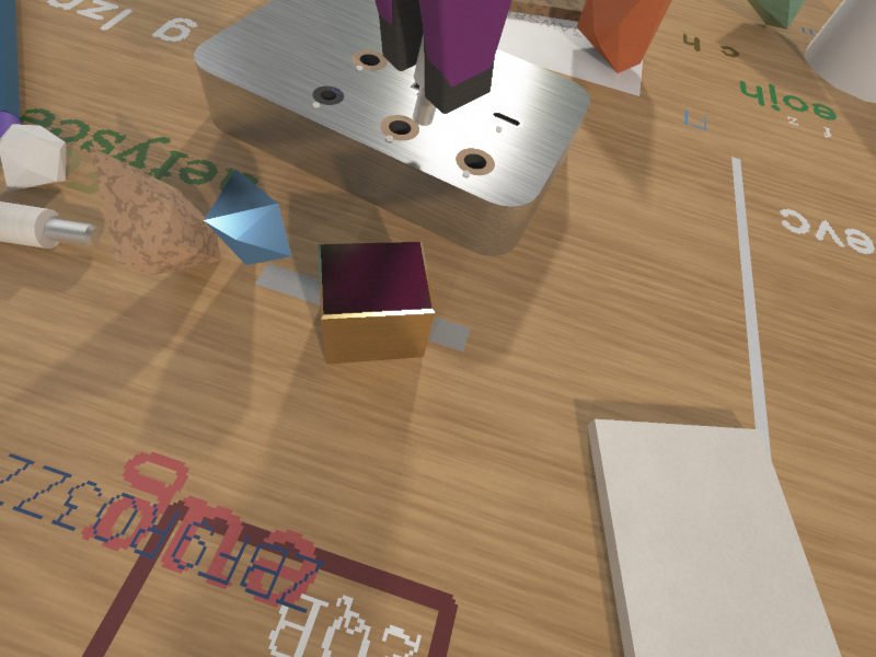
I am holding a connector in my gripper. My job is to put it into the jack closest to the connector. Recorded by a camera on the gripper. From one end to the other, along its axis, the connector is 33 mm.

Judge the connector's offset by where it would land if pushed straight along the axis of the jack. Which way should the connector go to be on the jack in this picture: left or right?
left

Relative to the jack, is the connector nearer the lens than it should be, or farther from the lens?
Nearer

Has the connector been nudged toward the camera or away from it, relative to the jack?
Toward it

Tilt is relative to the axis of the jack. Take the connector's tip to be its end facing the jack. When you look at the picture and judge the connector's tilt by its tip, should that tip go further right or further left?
The tip should go further right.

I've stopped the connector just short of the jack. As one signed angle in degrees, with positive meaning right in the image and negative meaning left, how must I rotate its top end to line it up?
-7°

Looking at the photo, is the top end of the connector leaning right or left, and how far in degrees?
Right, 7°
